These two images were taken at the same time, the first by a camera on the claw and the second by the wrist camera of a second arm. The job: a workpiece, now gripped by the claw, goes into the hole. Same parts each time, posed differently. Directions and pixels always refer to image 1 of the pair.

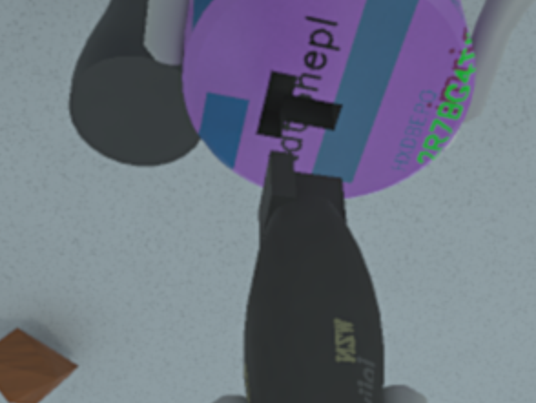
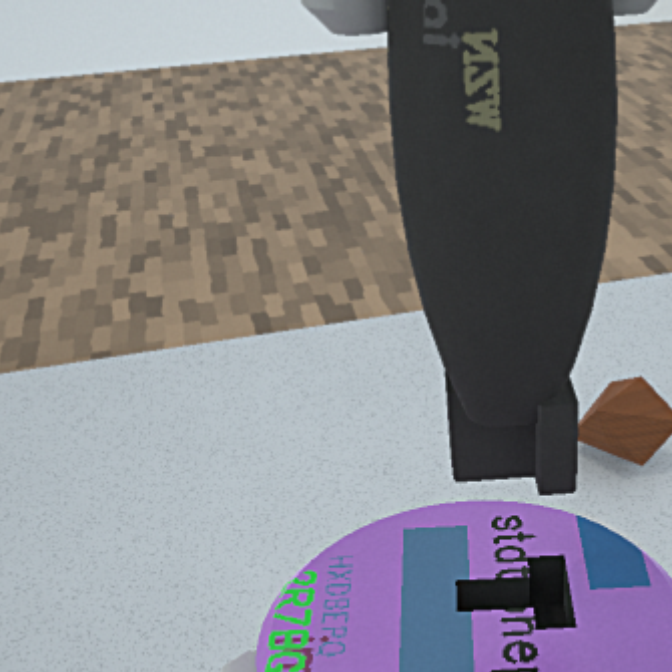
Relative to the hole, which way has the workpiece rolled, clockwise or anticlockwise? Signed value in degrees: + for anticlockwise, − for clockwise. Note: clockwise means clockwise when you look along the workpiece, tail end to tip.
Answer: 3
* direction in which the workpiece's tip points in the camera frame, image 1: [-0.08, -0.81, 0.58]

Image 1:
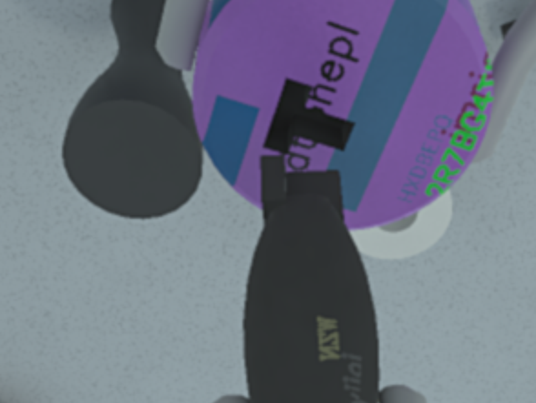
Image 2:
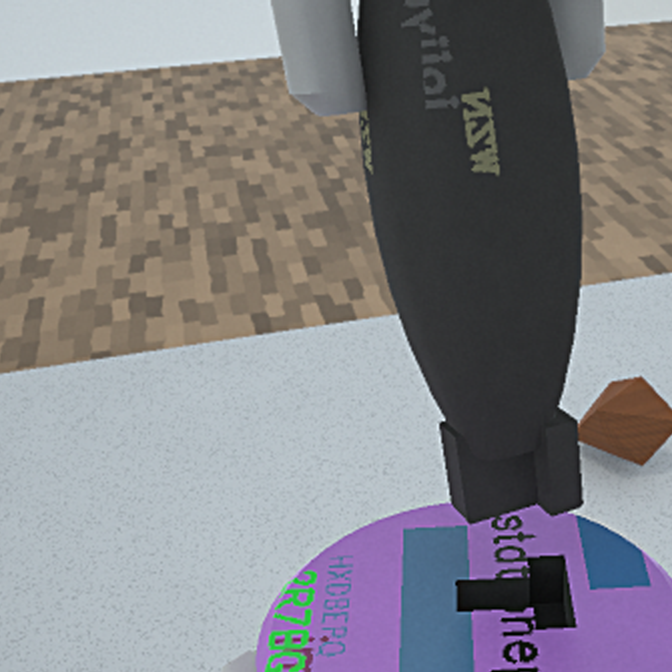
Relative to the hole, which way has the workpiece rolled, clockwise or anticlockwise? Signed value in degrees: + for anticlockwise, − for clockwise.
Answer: 21
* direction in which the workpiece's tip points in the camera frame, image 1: [-0.08, -0.82, 0.57]

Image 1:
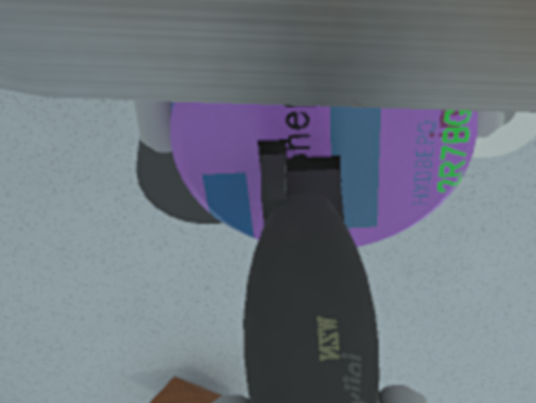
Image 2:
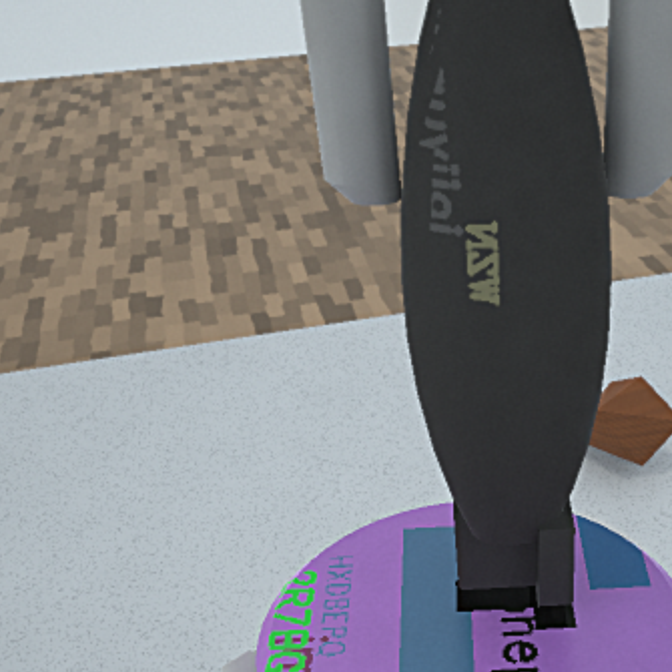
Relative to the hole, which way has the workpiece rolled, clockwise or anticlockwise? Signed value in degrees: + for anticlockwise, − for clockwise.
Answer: 0
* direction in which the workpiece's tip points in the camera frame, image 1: [-0.08, -0.82, 0.57]

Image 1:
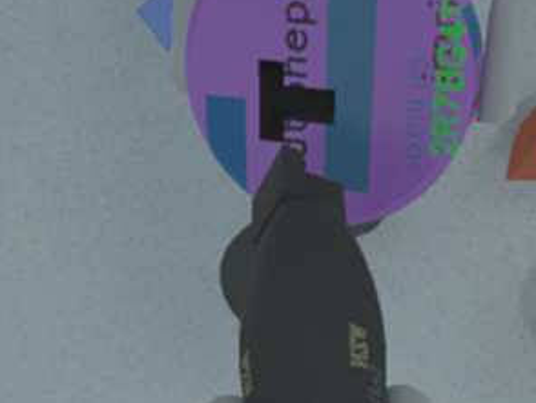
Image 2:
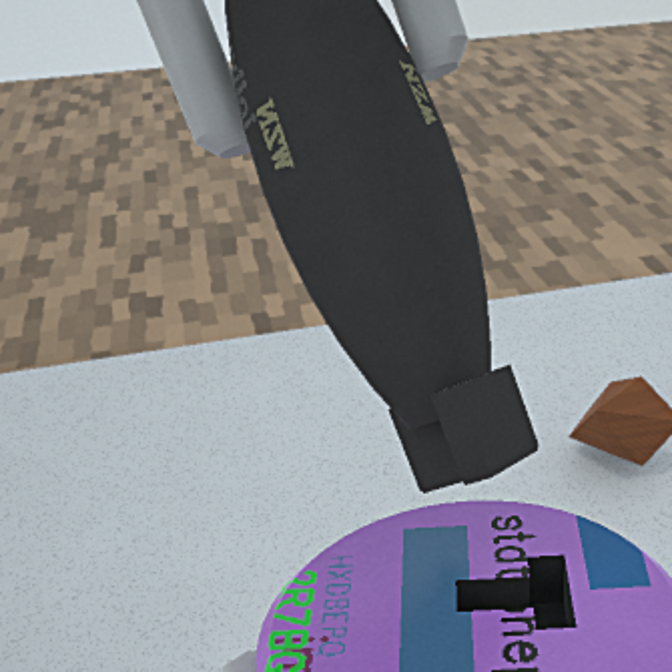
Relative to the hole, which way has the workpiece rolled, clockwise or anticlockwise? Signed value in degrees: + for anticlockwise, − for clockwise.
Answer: -27
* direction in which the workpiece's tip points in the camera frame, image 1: [-0.08, -0.82, 0.57]

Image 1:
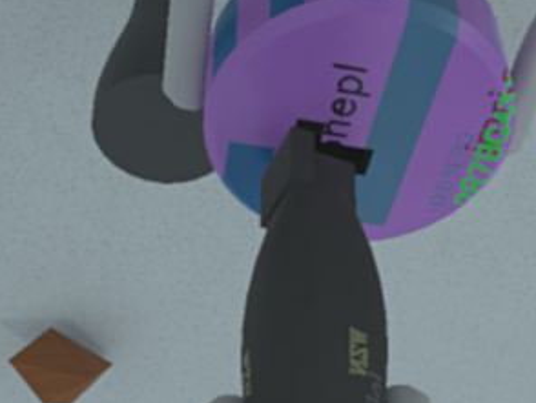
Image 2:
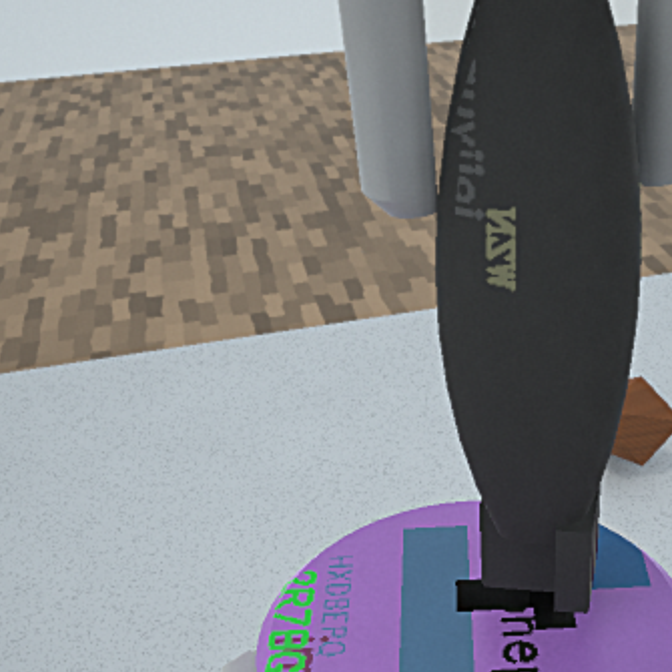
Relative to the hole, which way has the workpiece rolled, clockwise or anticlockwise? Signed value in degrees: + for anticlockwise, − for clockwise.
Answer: -12
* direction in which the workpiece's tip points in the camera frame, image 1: [-0.03, -0.87, 0.49]

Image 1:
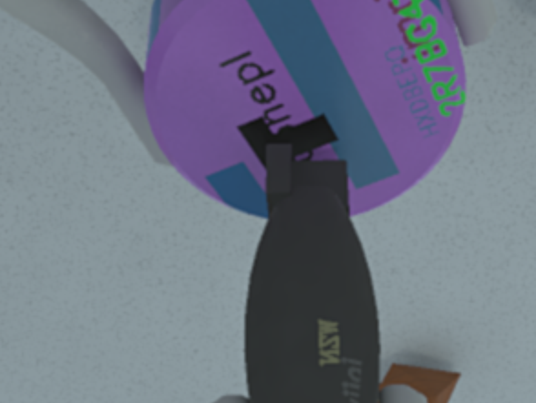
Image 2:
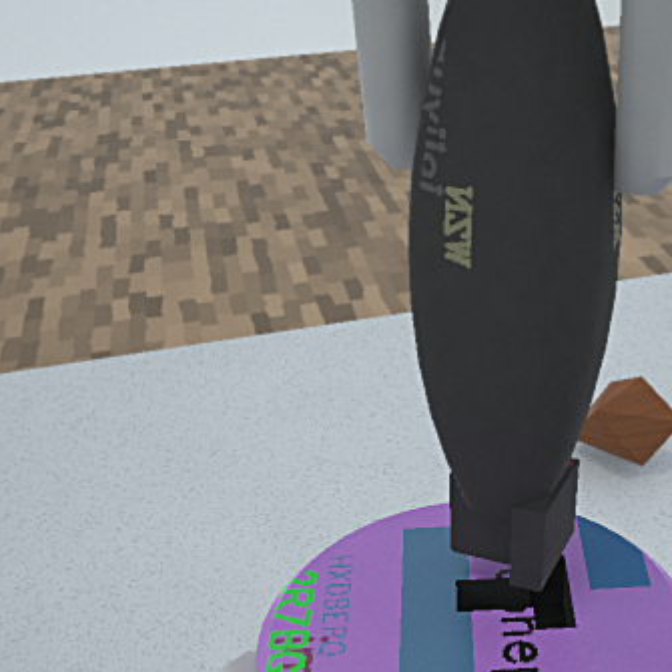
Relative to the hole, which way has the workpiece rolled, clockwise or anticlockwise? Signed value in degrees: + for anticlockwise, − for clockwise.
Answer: -23
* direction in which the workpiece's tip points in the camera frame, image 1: [-0.05, -0.85, 0.53]
